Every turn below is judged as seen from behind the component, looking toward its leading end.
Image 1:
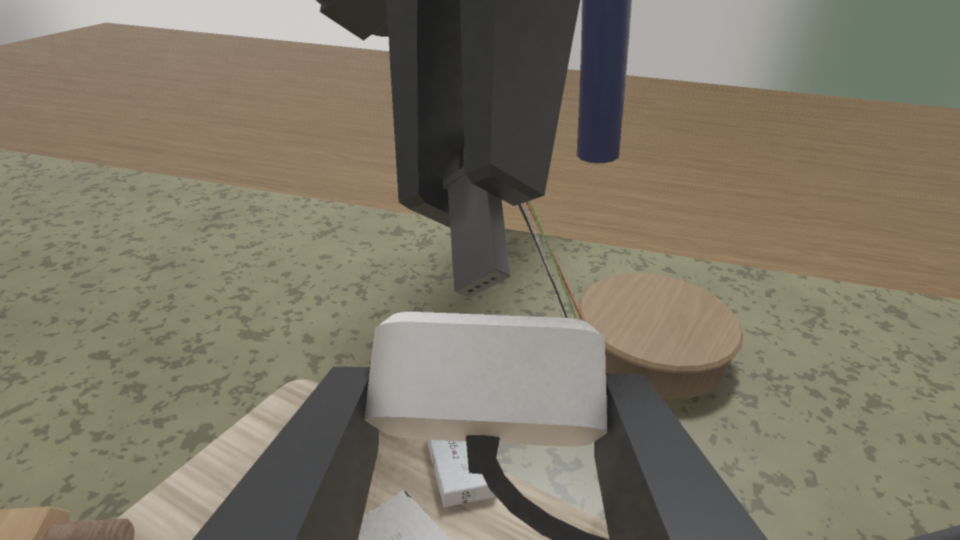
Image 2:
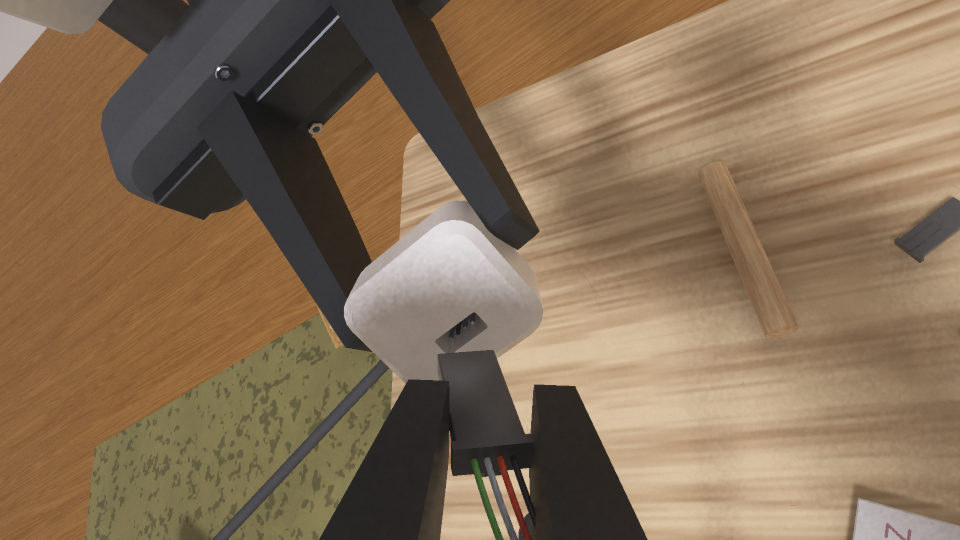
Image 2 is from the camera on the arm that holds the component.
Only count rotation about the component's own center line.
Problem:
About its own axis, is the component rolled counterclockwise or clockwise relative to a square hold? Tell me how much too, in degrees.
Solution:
0°
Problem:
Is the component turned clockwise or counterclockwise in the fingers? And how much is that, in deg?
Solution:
0°
